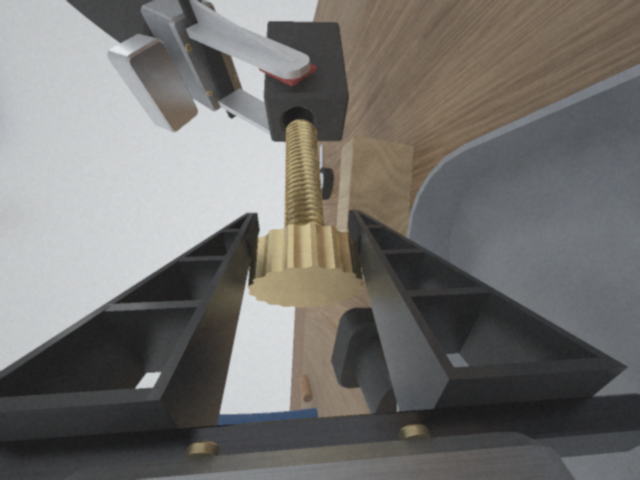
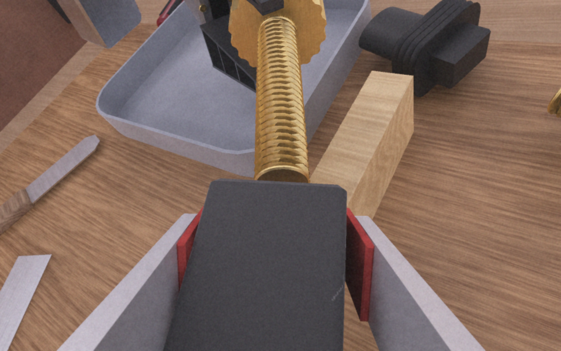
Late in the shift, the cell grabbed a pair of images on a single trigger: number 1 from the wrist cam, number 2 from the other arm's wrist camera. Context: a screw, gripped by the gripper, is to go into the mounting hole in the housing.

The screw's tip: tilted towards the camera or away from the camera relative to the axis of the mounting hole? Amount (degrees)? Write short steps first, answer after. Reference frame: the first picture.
Tip at (301, 132)
50 mm back along its center line: (303, 191)
If it were straight, that would be at (303, 200)
The difference has a component of 7.5 px towards the camera
At about 1.0 px/mm, that's 7.5 / 1.0 = 7.5 mm
Its rear end leans asin(7.5 / 50) = 9° that way, so its tip points away from the camera
=> Away, 9°
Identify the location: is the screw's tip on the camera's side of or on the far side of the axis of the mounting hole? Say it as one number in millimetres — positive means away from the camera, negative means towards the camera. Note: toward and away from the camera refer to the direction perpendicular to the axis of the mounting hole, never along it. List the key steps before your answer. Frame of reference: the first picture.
The first picture: tip at (301, 132), mounting hole at (298, 122)
The second picture: tip at (282, 184), mounting hole at (284, 211)
Let g be the gap along the axis, d the offset away from the first picture's camera, and s the offset to the right in the first picture
s ≈ 1.4 mm
In the first picture it looks 5.7 mm out along the axis: 0.67 g + 0.74 d = 5.7
In the second picture it looks -2.2 mm across the axis (right is positive): 0.99 d + 0.16 s = -2.2
Solving: g = 11.2 mm, d = -2.4 mm
=> -2.4
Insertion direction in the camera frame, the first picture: [-0.05, -0.92, 0.39]
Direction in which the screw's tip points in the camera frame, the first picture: [-0.06, -0.85, 0.52]
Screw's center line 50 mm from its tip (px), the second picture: (279, 85)
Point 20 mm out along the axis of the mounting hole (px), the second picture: (291, 161)
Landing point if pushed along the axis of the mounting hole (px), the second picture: (277, 213)
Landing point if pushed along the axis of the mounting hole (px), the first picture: (300, 119)
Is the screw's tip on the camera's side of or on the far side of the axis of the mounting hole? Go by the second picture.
Far side
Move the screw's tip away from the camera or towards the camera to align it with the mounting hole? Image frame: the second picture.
Towards
